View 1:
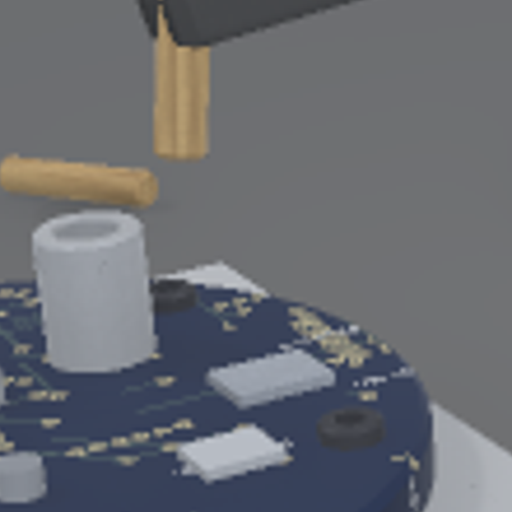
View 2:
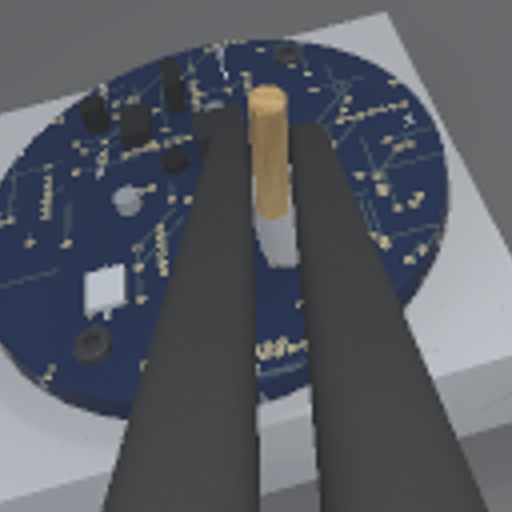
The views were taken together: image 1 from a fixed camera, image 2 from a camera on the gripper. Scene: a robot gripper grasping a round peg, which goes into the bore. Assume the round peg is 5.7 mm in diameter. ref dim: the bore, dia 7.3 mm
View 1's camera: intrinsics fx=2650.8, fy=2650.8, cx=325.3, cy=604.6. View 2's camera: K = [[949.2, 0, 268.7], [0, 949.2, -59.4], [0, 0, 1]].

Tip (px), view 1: (179, 158)
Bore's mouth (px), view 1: (86, 228)
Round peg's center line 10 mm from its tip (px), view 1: (183, 63)
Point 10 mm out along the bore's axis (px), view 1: (74, 137)
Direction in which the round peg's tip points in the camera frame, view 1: [-0.05, 0.97, 0.25]
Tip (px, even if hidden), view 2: (273, 206)
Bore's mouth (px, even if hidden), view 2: (277, 184)
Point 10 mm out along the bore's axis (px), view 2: (266, 143)
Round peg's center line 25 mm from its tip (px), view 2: (267, 110)
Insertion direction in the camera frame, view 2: [0.20, 0.85, 0.49]
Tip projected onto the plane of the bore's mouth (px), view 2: (279, 231)
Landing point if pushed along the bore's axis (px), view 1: (185, 210)
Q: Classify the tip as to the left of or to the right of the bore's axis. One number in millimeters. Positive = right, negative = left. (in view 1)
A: 10.8
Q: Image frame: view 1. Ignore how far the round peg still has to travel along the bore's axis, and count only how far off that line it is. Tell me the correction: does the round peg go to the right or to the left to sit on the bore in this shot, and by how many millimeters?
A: To the left, 10.8 millimeters
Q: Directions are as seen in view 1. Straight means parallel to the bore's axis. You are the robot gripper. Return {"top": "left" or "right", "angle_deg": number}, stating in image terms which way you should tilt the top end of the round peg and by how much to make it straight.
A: {"top": "left", "angle_deg": 9}
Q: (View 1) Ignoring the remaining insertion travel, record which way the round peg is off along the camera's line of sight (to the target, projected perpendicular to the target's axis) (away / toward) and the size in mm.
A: Away, 2.3 mm
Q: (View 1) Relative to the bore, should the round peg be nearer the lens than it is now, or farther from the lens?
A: Nearer
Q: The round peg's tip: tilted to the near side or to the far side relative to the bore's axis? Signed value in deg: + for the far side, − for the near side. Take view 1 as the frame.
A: -11
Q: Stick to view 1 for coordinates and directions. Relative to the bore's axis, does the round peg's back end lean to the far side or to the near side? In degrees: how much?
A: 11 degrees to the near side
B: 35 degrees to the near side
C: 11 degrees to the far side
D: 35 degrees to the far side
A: C
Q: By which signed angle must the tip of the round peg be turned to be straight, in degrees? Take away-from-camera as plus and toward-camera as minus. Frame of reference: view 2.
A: -12°
